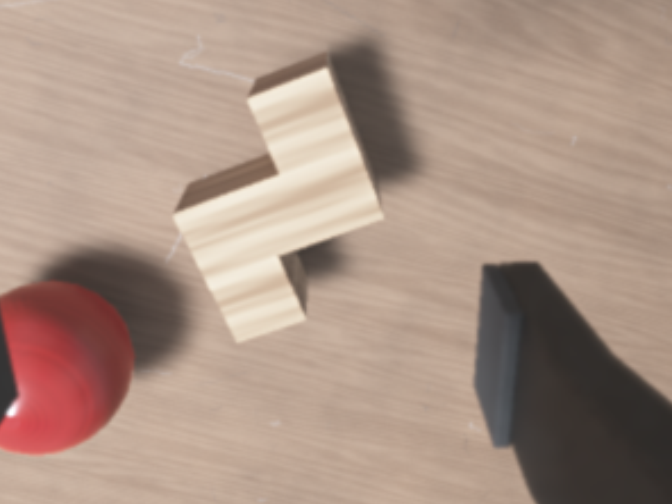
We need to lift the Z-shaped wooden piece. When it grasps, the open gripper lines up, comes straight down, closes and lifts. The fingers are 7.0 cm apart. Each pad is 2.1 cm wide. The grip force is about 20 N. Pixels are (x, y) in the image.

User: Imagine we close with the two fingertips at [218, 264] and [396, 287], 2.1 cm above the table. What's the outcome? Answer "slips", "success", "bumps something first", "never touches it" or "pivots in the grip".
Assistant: bumps something first
